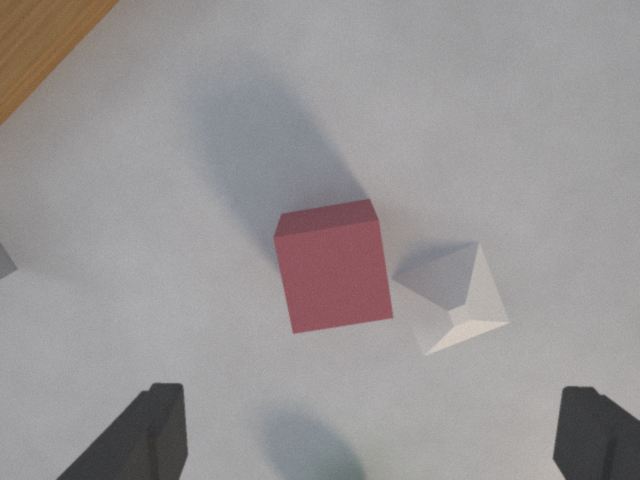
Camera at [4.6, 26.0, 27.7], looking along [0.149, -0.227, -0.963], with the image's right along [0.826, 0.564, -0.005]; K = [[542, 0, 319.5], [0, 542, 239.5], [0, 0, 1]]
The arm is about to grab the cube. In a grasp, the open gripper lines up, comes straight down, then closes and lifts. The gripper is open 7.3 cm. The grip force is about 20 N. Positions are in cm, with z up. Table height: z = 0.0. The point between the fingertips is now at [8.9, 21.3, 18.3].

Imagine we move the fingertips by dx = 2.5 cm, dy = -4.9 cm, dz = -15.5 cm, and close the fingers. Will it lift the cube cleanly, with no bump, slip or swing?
No

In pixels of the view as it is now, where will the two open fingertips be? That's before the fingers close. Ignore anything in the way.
[254, 332] and [401, 333]
